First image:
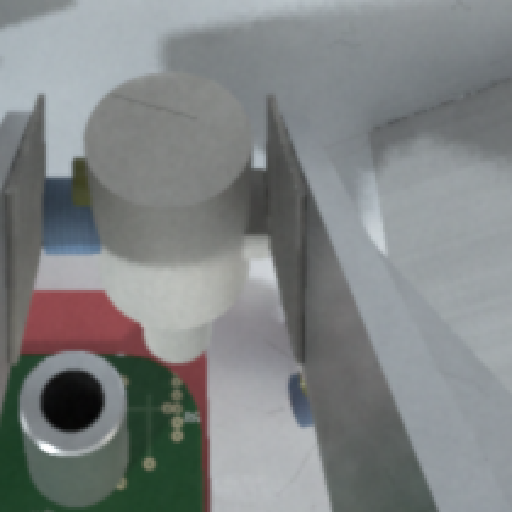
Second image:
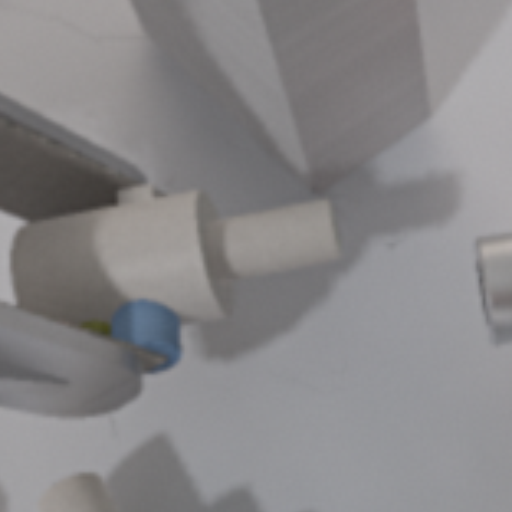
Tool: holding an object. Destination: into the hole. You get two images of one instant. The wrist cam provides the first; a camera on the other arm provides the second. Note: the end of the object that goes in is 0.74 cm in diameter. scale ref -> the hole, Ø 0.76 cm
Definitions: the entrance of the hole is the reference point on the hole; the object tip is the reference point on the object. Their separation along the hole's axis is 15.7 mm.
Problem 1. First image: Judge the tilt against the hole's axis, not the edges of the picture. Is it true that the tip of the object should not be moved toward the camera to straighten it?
Yes
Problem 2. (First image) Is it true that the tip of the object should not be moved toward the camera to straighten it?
Yes
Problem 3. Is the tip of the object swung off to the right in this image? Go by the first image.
Yes.
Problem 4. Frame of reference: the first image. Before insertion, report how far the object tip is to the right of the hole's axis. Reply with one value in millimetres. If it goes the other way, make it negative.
+12
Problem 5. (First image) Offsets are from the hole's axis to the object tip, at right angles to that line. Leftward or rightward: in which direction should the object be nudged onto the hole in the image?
Leftward
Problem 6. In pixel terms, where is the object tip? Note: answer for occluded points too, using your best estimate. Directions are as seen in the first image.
(177, 332)
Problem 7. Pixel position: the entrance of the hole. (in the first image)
(72, 400)
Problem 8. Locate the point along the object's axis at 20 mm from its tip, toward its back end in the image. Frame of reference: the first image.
(172, 226)
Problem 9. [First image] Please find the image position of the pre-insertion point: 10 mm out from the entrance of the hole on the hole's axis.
(68, 359)
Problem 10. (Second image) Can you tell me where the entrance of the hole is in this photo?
(482, 292)
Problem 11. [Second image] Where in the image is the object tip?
(335, 228)
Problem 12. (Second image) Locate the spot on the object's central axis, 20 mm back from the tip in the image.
(165, 263)
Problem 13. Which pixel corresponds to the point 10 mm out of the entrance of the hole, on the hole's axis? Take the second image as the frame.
(394, 306)
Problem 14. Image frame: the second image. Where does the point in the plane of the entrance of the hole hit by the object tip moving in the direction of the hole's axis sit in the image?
(466, 208)
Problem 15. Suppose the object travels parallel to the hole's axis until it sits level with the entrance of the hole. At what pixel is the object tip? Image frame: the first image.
(176, 398)
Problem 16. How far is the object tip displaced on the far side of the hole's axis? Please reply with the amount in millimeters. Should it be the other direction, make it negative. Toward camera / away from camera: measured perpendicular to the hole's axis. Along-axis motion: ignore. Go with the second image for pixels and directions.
+7
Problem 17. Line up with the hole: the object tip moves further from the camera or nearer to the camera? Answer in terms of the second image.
nearer
